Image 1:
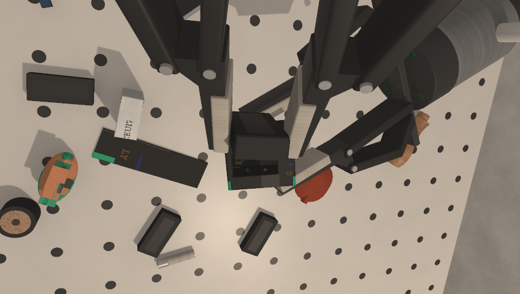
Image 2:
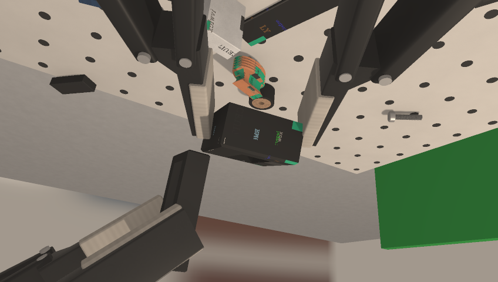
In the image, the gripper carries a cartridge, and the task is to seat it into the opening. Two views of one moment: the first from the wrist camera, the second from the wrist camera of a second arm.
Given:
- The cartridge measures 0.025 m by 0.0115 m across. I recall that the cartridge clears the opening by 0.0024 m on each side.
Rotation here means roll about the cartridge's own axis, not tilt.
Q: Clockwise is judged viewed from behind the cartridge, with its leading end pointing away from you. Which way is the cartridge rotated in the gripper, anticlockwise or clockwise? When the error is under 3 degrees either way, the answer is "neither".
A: neither
